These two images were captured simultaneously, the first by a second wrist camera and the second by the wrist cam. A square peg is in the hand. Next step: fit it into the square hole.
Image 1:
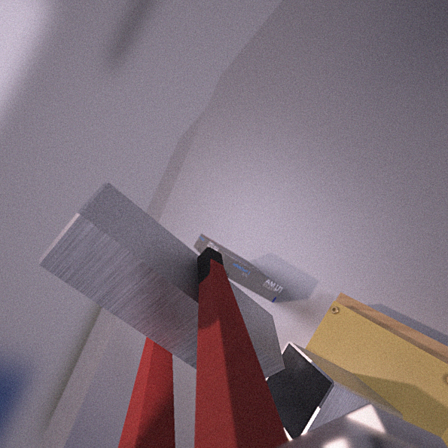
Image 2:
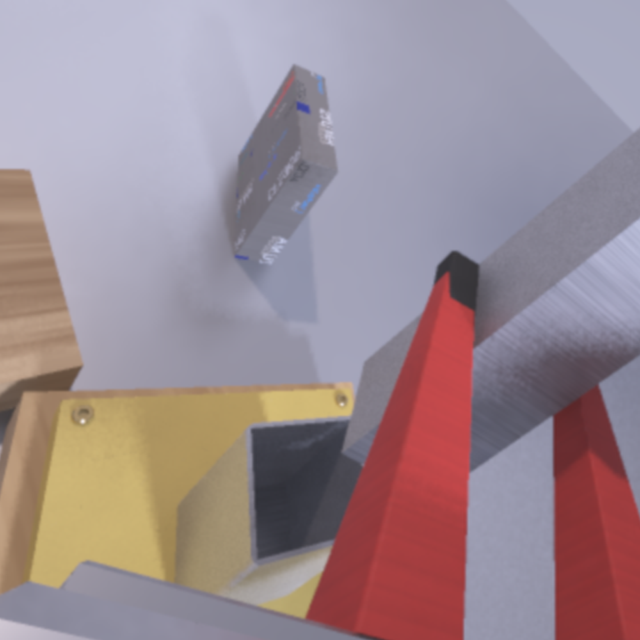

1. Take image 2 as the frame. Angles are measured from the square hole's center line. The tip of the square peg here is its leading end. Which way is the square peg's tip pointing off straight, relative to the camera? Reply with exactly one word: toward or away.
toward
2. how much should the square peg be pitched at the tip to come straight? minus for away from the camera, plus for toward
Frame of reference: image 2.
-9°
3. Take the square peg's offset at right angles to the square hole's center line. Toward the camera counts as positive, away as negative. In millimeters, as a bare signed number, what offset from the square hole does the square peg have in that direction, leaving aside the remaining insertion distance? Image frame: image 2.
-7
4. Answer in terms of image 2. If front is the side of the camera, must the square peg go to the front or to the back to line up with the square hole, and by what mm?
To the front, 7 mm.
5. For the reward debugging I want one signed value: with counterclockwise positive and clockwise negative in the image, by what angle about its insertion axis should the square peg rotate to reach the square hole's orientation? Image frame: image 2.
27°
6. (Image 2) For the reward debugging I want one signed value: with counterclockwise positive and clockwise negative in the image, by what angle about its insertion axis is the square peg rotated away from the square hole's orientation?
-27°
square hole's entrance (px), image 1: (291, 388)
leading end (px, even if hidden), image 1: (255, 354)
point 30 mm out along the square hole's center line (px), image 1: (246, 368)
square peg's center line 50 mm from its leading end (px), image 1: (174, 294)
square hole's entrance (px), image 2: (312, 479)
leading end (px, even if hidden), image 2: (393, 429)
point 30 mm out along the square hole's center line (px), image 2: (368, 429)
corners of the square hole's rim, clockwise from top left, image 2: (250, 428), (354, 419), (373, 529), (257, 559)
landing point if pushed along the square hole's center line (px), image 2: (338, 476)
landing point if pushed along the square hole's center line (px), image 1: (300, 375)
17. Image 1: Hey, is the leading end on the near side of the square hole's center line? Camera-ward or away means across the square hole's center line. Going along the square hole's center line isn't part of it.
yes
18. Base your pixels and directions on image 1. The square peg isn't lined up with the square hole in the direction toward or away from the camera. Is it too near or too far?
Too near
